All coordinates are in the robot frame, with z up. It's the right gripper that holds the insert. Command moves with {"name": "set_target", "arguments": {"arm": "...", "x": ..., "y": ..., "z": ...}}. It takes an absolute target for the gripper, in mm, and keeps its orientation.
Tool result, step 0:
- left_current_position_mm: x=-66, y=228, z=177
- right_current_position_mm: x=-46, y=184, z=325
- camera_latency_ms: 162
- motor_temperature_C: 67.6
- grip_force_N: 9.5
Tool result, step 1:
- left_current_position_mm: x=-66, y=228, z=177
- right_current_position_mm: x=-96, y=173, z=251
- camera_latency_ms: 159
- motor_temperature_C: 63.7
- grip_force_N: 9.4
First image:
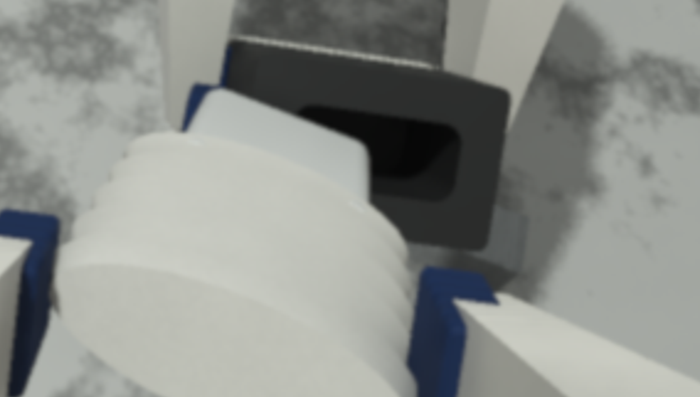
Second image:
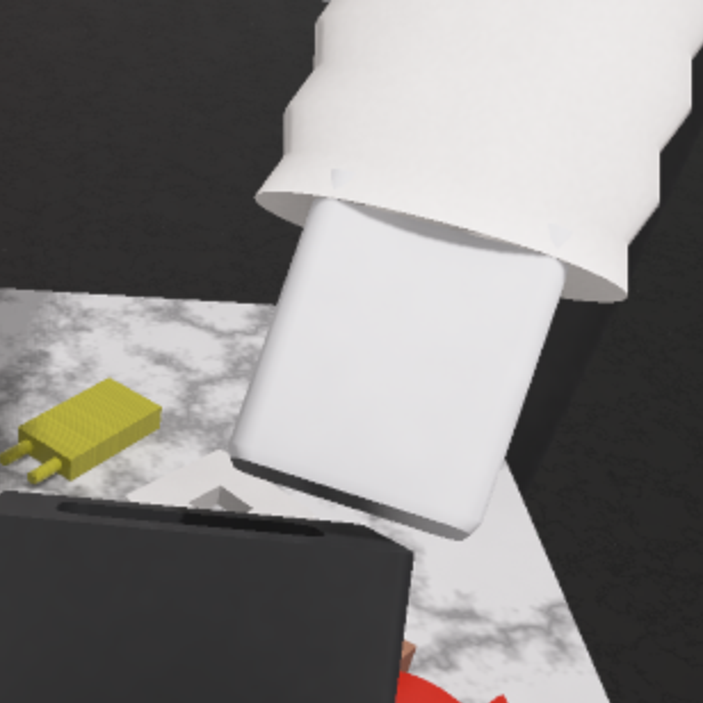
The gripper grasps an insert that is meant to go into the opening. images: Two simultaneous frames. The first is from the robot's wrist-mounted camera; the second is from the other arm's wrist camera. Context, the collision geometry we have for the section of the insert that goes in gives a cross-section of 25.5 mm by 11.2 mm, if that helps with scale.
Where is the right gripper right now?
x=-96, y=173, z=251
